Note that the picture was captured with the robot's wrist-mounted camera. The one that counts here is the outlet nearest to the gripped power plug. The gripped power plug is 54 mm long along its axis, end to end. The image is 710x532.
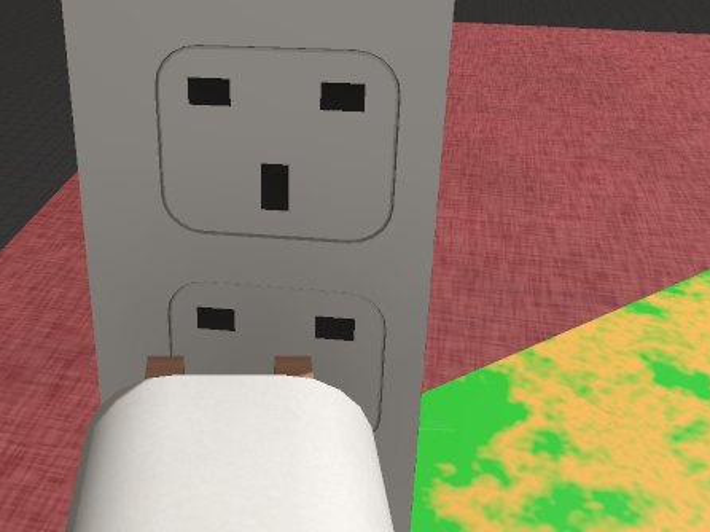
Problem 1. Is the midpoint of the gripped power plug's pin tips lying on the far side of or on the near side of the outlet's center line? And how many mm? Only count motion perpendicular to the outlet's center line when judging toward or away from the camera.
2.5 mm to the far side
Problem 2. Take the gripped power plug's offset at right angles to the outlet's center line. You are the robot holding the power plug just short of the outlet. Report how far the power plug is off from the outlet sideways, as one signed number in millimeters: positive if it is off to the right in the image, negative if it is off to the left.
-6.5 mm
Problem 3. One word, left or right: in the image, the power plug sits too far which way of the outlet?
left
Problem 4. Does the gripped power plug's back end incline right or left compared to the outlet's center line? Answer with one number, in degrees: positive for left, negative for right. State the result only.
-9
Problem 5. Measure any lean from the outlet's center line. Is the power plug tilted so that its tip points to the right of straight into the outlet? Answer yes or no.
no
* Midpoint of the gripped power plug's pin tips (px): (229, 407)
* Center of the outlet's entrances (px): (274, 365)
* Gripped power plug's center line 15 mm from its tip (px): (229, 468)
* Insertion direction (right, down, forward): [0.17, -0.40, 0.90]
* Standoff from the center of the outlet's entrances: 11.1 mm
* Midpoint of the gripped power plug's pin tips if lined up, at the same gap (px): (267, 404)
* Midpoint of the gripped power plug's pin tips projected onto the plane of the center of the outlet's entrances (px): (238, 368)
